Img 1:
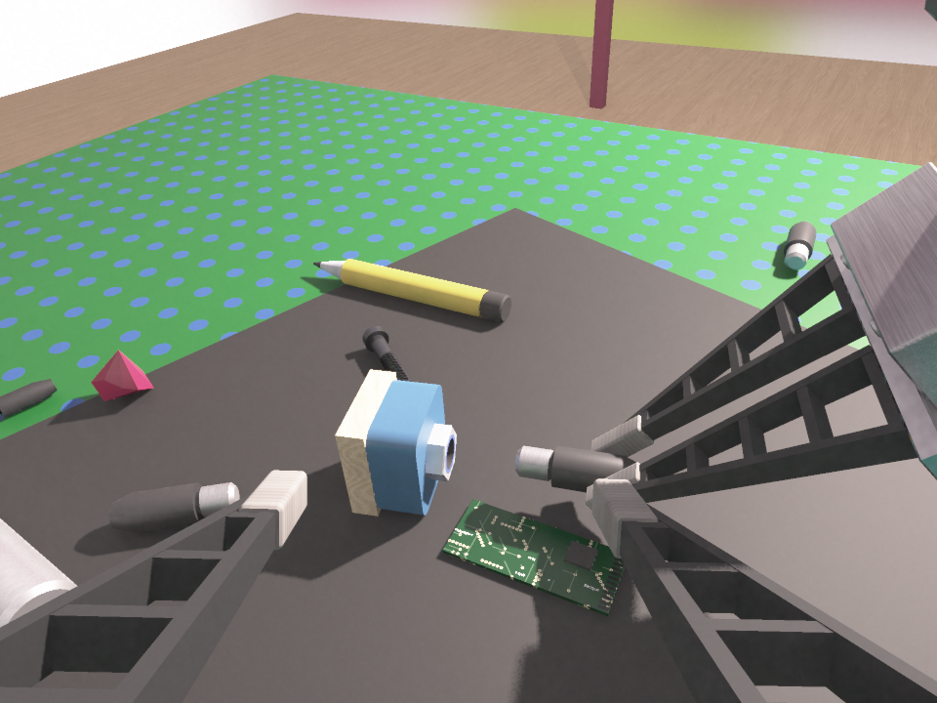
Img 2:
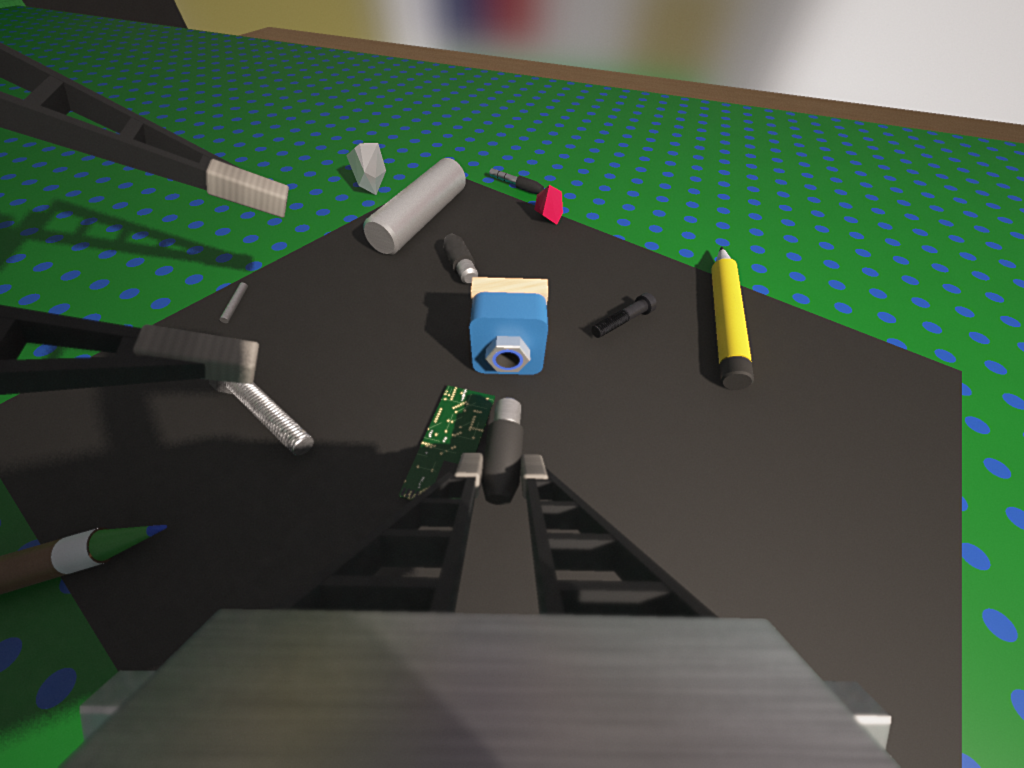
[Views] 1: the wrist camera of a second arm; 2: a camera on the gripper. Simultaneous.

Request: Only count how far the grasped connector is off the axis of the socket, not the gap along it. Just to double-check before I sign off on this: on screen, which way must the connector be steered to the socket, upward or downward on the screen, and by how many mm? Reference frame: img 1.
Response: Downward, 0.7 mm

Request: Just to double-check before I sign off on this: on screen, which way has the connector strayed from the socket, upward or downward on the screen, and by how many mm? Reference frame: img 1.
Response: Upward, 0.7 mm

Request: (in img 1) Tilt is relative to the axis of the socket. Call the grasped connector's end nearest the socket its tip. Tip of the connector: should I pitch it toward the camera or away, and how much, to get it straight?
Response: Toward, 4°
